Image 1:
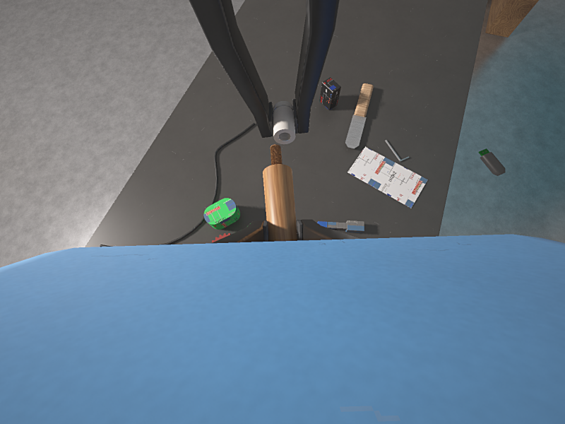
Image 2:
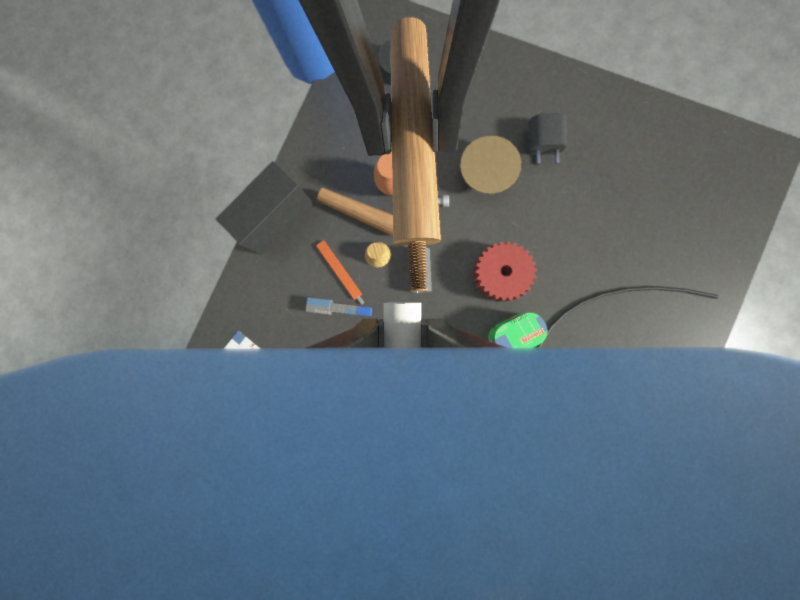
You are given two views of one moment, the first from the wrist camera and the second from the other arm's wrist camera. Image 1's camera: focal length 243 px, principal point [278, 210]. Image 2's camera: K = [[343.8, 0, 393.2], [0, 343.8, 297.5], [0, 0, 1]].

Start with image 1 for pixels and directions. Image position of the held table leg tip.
[275, 147]
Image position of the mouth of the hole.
[284, 137]
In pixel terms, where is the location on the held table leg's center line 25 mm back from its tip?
[277, 177]
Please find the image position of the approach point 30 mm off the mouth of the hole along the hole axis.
[286, 172]
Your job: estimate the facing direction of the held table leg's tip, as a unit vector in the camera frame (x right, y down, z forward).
[-0.07, -0.92, 0.39]
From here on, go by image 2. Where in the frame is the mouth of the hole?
[402, 303]
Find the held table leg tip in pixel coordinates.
[418, 290]
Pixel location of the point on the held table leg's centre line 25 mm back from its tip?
[416, 233]
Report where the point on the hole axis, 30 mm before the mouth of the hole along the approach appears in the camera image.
[402, 230]
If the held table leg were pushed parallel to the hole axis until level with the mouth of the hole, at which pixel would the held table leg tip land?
[418, 302]
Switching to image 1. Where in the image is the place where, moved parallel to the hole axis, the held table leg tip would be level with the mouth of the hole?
[275, 142]
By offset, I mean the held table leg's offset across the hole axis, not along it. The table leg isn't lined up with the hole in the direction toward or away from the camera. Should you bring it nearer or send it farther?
Nearer
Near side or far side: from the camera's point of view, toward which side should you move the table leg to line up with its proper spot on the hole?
Near side
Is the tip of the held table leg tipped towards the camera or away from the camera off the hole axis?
towards
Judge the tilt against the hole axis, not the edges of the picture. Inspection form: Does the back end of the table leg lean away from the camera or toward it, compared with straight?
The back end leans 2° away from the camera.
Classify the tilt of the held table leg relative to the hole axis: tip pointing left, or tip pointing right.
left
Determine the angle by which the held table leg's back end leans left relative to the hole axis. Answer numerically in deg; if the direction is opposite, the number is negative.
-2
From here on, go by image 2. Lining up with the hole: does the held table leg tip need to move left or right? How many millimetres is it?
7 mm left
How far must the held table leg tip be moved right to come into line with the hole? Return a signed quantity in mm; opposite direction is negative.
-7
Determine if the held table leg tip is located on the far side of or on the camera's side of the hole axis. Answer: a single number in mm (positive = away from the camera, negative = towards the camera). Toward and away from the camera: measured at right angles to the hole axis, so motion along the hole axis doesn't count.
5
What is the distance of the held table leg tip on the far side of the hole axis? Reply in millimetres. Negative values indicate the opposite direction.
5
